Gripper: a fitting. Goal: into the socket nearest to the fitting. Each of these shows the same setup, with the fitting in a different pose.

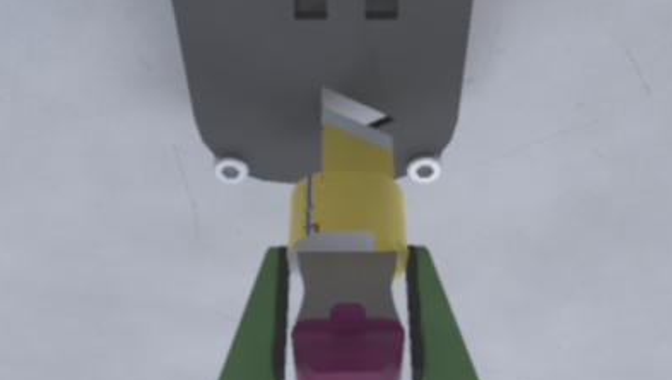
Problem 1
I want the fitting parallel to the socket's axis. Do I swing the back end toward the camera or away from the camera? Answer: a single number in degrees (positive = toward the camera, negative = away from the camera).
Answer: 0

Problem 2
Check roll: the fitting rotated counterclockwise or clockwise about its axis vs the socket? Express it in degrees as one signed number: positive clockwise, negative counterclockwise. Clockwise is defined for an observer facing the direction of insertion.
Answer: 0

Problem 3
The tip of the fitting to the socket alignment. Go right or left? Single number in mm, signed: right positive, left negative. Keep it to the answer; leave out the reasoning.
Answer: 0.0

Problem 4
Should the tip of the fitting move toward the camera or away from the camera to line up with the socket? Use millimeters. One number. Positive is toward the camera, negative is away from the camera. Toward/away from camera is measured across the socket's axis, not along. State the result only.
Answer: 0.0

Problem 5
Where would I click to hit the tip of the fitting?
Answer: [346, 135]

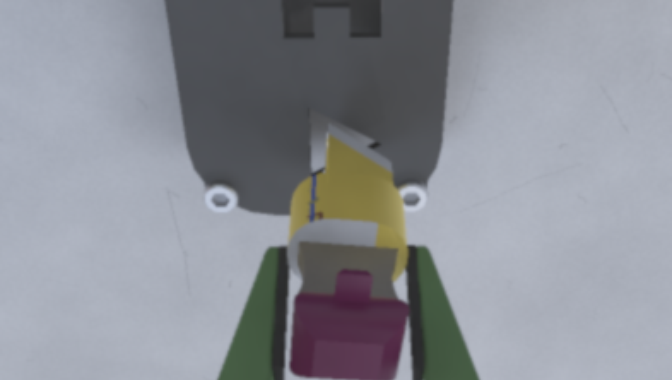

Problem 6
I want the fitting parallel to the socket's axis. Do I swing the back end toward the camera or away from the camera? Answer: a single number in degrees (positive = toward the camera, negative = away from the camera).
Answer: 0

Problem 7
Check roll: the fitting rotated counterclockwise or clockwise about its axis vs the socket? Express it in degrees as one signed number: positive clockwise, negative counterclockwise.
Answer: 6

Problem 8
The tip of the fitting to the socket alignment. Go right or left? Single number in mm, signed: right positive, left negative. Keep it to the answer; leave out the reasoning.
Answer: -2.5

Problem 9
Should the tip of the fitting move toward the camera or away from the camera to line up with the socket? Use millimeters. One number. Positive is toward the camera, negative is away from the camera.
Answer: -0.2

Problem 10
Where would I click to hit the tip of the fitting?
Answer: [347, 156]

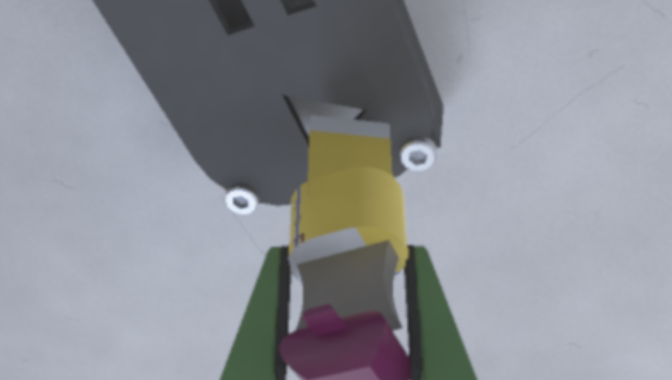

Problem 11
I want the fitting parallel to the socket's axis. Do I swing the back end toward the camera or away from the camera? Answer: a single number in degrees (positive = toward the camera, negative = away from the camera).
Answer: 5

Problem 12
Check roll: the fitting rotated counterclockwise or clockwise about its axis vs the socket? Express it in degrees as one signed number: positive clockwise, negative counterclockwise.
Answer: 1

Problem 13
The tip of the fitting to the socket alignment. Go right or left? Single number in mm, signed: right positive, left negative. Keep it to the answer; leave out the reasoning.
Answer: -4.9

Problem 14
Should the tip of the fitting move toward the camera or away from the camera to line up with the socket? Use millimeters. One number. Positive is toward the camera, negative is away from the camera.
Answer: -1.2

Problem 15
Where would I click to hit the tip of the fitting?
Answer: [346, 135]

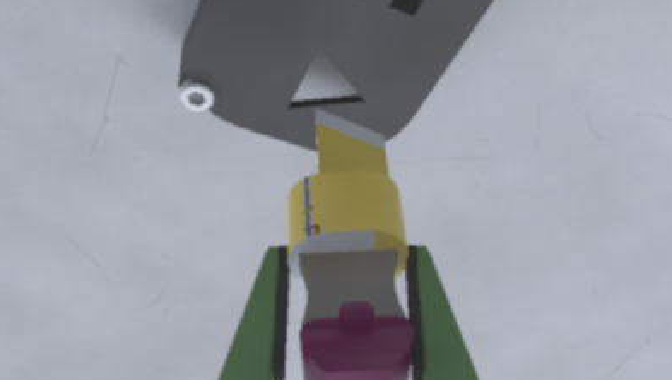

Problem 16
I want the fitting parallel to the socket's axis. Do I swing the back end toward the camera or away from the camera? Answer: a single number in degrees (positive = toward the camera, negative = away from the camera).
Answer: 0

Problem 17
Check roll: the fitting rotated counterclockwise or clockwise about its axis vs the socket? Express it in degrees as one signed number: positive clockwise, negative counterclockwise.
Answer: -26

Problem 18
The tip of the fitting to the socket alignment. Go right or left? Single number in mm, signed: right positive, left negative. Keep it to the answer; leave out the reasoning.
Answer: -2.1

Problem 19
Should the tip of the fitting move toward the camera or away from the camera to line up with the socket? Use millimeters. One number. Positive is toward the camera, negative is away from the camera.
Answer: -4.1

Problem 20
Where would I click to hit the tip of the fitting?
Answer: [339, 136]

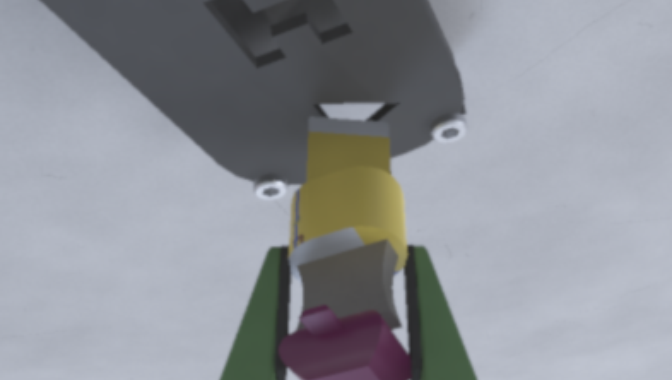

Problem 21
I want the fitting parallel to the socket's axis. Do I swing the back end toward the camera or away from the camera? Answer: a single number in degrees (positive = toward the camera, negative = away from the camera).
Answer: -14

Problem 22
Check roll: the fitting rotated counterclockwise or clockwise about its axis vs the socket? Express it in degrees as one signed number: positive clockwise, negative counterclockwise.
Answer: -2

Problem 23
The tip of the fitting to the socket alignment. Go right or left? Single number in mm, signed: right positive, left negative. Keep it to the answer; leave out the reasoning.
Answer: 1.6

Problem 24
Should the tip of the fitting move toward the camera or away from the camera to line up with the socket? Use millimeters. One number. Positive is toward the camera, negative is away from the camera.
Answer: 0.5

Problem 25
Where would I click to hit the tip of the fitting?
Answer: [346, 135]

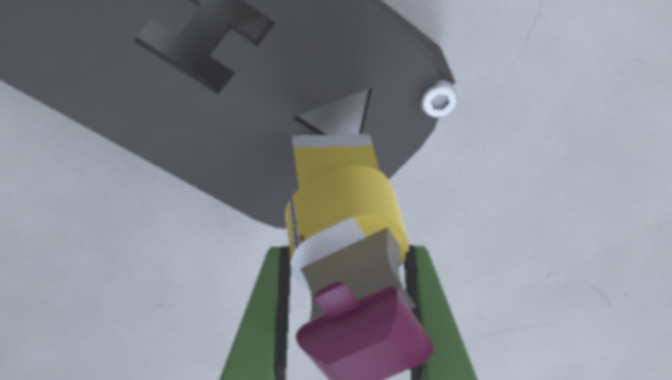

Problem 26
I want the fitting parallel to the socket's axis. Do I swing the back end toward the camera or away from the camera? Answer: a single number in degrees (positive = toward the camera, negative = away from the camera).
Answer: 0

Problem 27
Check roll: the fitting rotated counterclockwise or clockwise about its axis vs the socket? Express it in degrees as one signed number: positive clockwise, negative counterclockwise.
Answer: 22

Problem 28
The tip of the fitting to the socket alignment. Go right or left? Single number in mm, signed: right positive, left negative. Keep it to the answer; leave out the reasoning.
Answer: 2.9

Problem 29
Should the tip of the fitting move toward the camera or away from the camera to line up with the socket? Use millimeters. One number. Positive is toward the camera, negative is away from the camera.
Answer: 2.7

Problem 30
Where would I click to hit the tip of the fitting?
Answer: [330, 152]
